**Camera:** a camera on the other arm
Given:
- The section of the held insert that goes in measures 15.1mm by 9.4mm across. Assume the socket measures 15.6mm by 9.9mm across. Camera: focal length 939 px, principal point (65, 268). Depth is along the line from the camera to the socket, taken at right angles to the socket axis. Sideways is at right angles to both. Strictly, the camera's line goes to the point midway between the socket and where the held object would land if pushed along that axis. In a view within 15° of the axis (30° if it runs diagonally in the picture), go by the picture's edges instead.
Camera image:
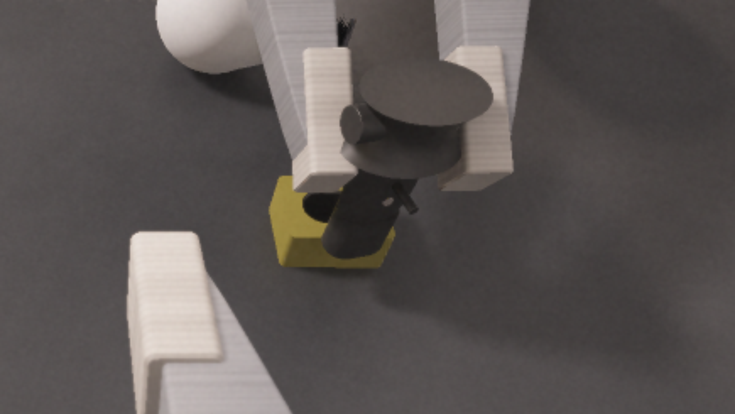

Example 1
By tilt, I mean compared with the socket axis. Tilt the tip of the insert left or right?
Right
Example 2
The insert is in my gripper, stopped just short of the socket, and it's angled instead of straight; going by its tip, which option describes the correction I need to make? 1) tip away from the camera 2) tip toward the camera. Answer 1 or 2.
1
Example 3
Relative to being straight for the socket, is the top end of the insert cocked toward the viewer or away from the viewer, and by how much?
Away from the viewer, 3°
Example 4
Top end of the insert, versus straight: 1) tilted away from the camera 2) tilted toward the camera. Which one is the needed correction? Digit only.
2
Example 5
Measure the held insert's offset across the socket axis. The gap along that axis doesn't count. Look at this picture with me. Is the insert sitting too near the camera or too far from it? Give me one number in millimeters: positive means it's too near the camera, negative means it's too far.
+11.6 mm
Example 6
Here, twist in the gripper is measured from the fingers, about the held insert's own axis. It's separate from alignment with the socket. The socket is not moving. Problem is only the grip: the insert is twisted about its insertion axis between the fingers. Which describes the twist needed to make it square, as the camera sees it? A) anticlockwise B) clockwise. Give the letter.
B
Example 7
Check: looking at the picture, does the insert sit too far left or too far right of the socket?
Too far right
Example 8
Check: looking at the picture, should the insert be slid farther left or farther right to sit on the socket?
Farther left
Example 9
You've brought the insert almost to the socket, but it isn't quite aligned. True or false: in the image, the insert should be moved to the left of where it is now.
True
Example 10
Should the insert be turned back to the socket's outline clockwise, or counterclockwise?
clockwise
